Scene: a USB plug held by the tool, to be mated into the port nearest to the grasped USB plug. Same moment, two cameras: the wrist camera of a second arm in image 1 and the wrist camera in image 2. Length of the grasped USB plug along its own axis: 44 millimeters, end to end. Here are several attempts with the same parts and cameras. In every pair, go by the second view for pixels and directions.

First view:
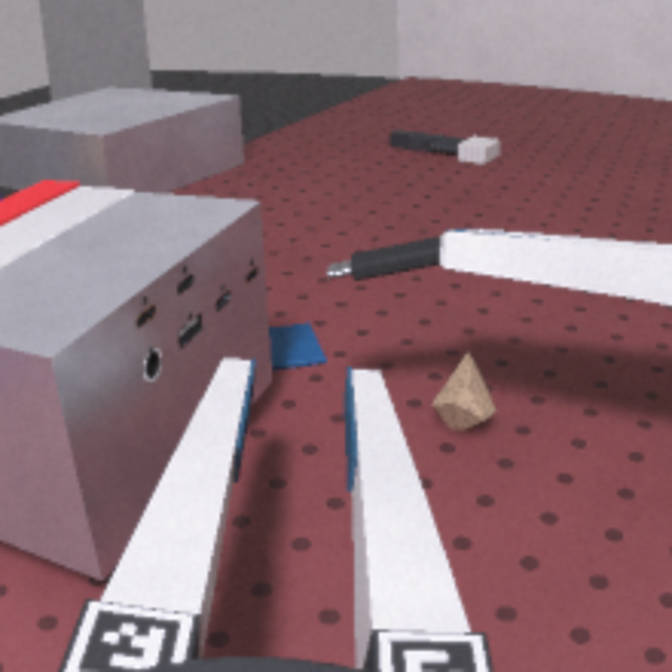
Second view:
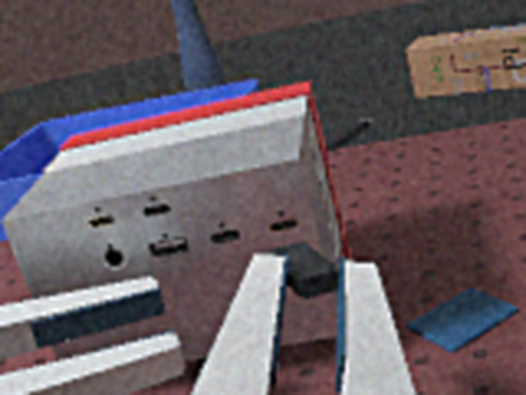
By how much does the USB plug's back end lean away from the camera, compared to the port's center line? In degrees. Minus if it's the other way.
-17

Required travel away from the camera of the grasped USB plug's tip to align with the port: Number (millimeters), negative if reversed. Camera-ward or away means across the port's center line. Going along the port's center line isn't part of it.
3.4

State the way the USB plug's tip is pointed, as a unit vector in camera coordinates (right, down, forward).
[-0.13, -0.08, 0.99]

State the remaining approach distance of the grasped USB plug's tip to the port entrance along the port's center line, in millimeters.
23.8 mm

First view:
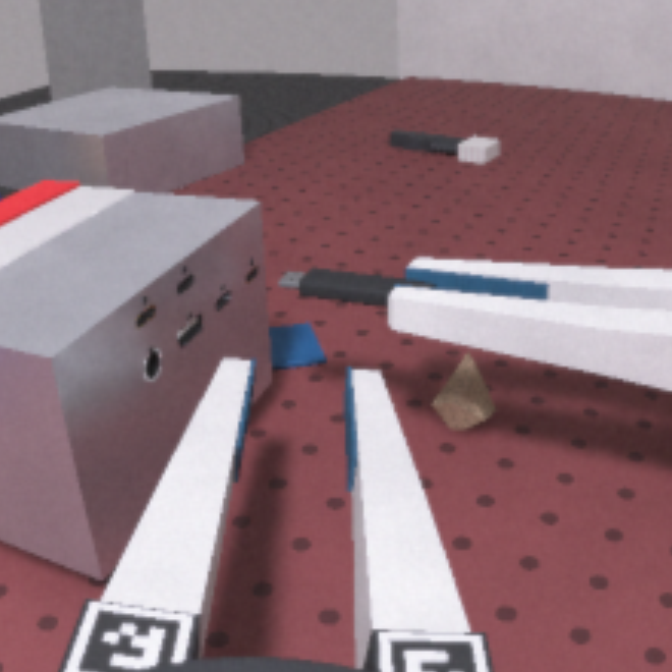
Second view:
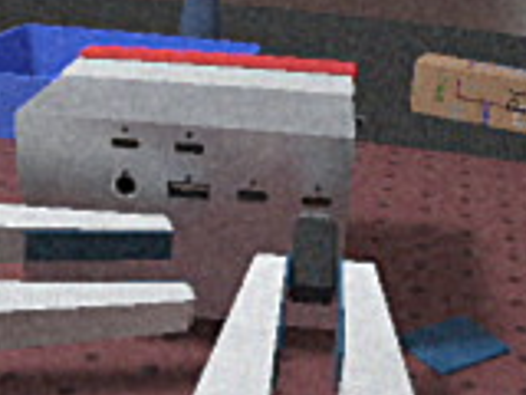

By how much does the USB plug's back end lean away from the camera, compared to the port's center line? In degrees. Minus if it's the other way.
0

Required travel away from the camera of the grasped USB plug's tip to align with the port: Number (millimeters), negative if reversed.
0.0

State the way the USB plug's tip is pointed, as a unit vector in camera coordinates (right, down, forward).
[0.11, -0.35, 0.93]

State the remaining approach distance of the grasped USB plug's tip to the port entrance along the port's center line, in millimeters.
10.4 mm
